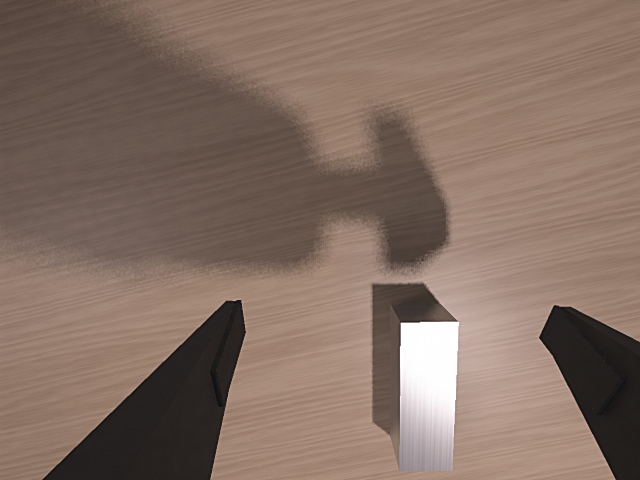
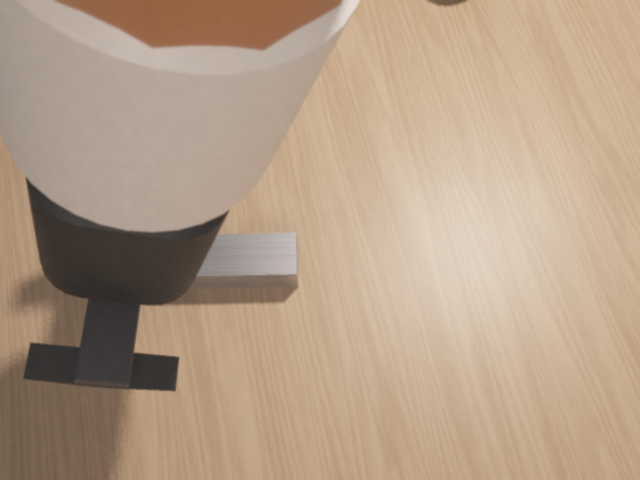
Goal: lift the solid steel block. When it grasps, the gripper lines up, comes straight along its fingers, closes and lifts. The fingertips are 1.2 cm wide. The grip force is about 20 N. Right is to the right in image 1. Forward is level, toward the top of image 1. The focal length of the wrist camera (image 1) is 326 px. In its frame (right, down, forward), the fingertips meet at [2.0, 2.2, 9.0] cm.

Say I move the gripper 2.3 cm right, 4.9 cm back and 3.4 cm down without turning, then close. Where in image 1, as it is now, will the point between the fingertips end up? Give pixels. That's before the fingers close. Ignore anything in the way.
[428, 399]

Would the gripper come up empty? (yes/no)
no
